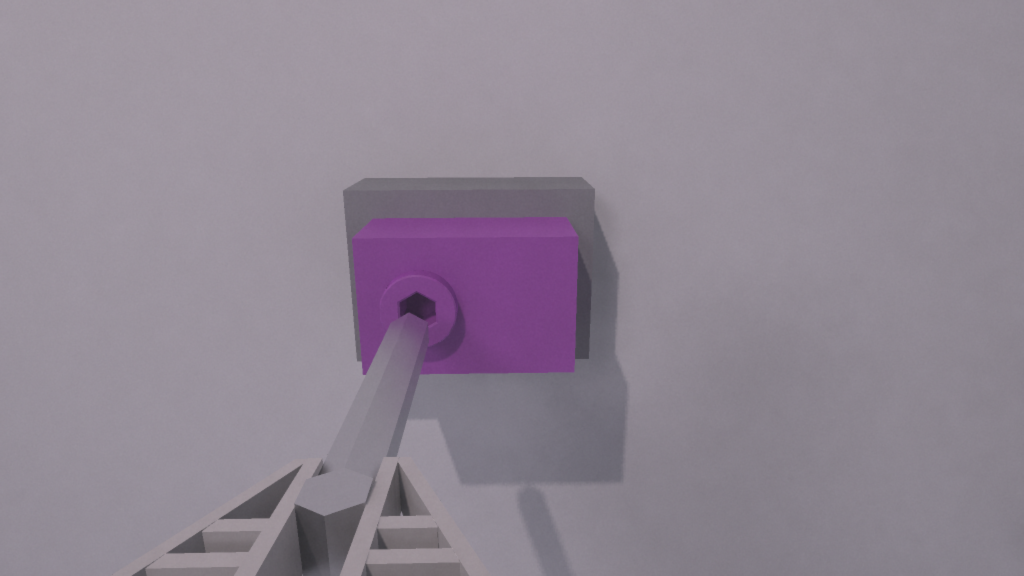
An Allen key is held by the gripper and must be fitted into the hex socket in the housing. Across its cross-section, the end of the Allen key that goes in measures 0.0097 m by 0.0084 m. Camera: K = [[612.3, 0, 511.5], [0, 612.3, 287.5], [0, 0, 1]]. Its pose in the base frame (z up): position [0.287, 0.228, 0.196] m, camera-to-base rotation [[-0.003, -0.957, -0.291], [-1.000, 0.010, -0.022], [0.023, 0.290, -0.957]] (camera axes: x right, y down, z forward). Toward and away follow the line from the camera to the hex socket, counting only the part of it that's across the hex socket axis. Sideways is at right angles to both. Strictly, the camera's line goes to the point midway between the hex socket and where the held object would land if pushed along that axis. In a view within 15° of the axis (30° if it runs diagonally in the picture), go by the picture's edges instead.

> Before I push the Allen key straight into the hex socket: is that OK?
Yes. It's lined up and straight, so guide it straight in.
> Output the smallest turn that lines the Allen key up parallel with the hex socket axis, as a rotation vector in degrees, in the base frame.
[0, 0, 0]
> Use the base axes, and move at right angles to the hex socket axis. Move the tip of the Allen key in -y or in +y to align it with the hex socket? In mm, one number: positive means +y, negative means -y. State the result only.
0.0
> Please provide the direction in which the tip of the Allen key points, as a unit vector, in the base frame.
[0.00, 0.00, -1.00]
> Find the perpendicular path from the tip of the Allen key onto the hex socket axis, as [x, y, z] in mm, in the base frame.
[-0.1, 0.0, 0.0]
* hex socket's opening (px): [417, 312]
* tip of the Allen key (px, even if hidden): [410, 331]
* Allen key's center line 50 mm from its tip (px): [365, 450]
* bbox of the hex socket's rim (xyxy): [399, 294, 435, 330]
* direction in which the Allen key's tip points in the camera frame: [-0.02, -0.29, 0.96]
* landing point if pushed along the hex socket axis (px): [417, 312]
